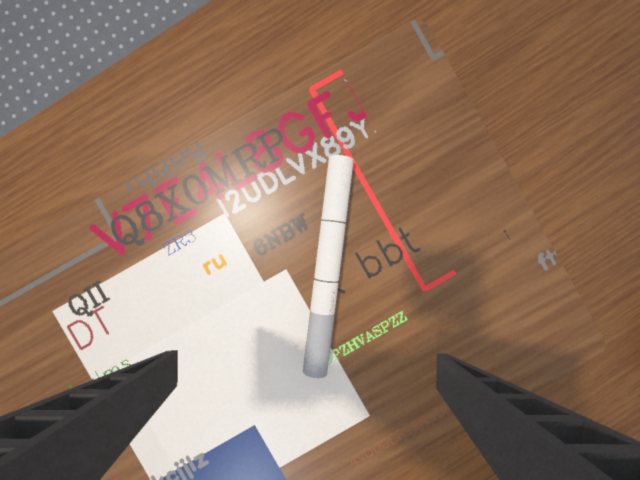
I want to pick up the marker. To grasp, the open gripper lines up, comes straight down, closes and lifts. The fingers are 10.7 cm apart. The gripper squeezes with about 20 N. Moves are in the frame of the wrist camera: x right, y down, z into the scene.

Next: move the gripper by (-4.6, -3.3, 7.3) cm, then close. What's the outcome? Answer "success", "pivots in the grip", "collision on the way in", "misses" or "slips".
collision on the way in

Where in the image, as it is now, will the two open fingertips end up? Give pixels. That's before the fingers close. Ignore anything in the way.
(157, 270) and (323, 273)

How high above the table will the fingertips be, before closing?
0.8 cm
